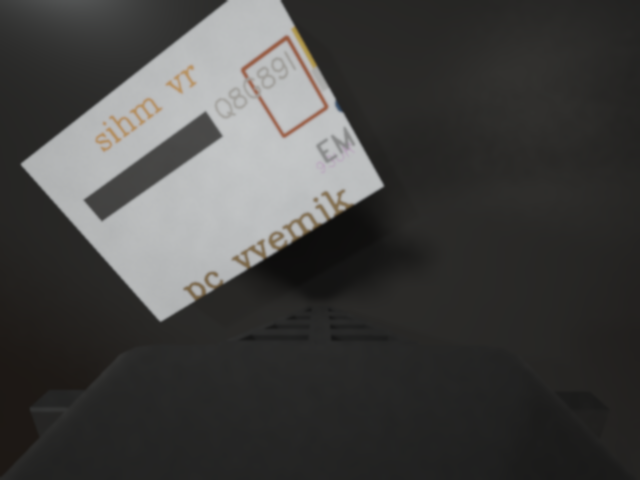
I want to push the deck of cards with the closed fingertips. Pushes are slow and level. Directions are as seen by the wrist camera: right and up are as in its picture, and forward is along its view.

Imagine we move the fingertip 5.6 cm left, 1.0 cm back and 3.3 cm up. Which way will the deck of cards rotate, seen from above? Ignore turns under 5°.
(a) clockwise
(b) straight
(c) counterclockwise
a
